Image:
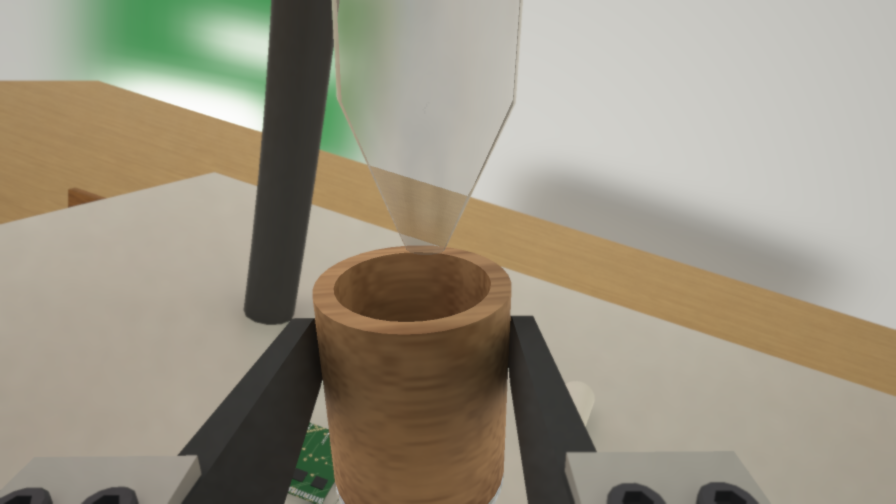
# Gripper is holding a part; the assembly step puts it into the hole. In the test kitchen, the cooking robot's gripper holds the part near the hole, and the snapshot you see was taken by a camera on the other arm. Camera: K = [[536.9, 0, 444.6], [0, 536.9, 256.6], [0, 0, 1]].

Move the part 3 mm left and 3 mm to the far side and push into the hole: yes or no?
No. Swing the part's tail end 2° left, pivoting on its leading end. Then make that move, and guide it straight in.
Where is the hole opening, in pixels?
[412, 282]
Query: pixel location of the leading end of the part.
[425, 247]
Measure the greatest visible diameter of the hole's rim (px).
157 px
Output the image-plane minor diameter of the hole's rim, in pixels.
69 px
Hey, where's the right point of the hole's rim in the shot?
[490, 279]
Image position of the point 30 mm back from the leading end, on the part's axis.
[427, 68]
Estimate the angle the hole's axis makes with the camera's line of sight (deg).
64°
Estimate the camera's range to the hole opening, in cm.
10.2 cm
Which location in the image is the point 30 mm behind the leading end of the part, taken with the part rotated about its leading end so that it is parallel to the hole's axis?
[420, 68]
